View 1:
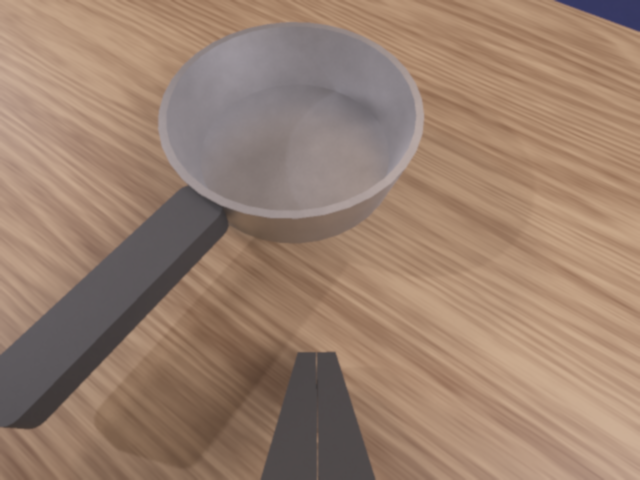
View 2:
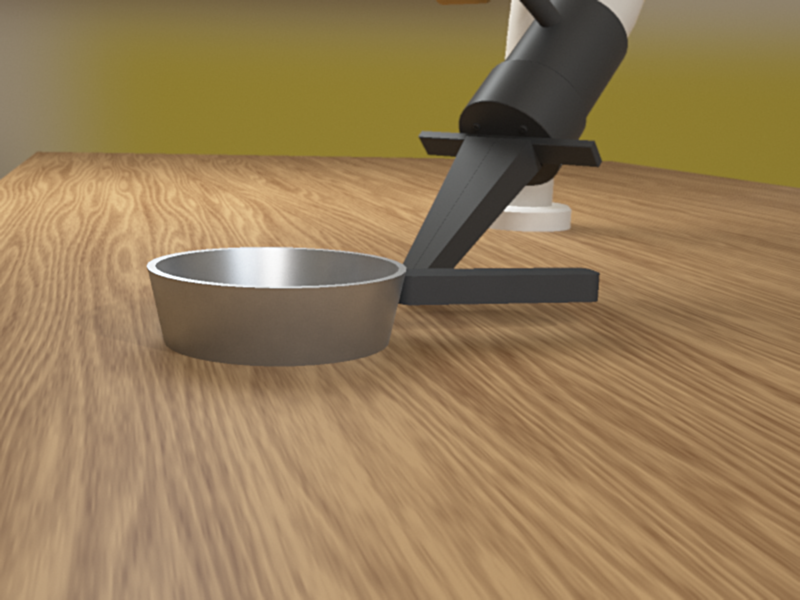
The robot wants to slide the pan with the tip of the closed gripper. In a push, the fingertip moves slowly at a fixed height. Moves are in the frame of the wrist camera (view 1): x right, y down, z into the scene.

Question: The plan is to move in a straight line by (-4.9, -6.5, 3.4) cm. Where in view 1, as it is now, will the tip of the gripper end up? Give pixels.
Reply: (215, 205)

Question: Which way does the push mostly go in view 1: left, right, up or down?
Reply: up

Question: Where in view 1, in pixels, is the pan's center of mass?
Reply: (283, 151)

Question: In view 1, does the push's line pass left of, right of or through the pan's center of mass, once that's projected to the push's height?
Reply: Left of it

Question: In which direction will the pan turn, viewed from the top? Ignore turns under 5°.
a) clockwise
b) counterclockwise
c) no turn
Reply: a

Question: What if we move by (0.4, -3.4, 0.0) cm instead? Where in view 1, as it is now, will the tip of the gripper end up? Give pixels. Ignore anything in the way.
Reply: (328, 278)
